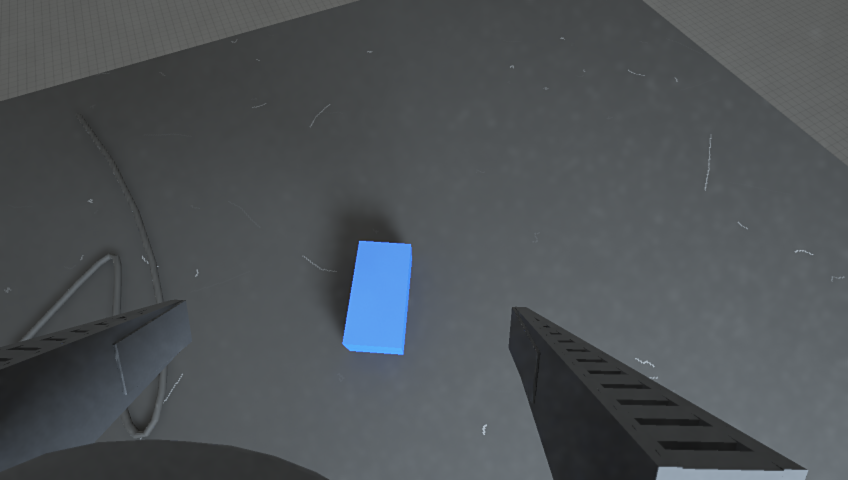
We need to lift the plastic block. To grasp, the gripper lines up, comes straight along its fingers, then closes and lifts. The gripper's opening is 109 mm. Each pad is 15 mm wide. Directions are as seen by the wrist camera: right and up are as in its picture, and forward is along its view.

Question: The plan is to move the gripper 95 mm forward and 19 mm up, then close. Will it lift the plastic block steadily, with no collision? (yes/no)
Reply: yes

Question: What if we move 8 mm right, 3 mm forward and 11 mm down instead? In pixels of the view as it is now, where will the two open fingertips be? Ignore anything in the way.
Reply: [218, 351] and [531, 358]
